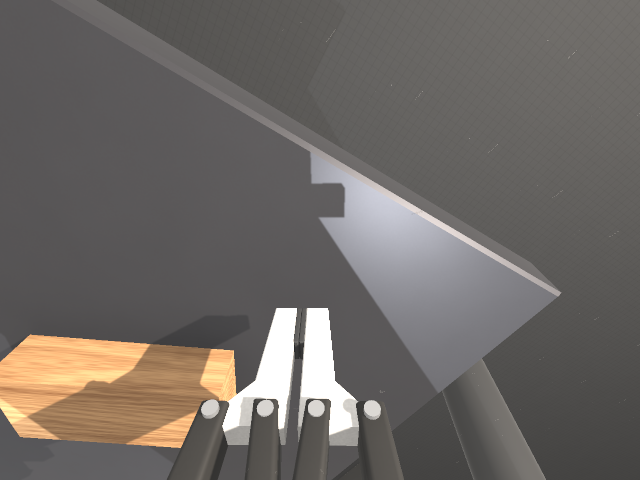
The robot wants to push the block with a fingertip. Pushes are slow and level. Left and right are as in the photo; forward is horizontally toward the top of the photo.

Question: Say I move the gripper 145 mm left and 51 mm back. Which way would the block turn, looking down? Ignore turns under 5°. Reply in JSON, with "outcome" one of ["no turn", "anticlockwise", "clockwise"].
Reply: {"outcome": "anticlockwise"}

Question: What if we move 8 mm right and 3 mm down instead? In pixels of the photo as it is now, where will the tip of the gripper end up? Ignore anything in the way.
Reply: [321, 311]

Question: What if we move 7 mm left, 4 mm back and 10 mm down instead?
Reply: [288, 306]

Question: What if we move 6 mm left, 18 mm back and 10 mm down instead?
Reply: [291, 330]

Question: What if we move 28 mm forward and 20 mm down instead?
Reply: [303, 232]

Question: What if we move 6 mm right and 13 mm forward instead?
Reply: [318, 290]
